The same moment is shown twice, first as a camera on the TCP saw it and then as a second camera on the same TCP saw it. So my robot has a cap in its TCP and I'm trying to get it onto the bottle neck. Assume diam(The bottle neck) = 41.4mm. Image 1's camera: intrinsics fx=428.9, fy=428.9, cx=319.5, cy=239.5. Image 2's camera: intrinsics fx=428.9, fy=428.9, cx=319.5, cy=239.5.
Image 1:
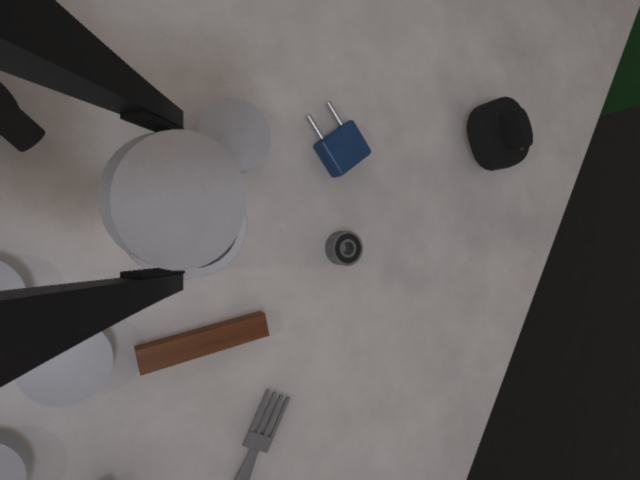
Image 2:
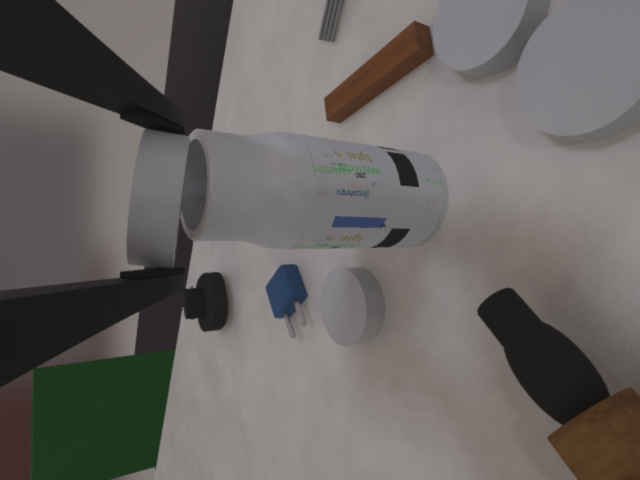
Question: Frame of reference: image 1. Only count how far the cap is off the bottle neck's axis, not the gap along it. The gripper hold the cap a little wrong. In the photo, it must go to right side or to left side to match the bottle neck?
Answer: Right side

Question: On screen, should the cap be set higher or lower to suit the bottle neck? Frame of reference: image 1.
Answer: lower

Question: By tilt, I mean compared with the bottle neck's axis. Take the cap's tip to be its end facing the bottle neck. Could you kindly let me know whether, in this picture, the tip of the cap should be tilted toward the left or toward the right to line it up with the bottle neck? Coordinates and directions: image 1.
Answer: The tip should be tilted toward the right.

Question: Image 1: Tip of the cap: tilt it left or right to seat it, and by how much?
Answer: Right by 15°

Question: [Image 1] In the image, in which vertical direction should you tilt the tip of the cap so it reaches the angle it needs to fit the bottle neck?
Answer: Down
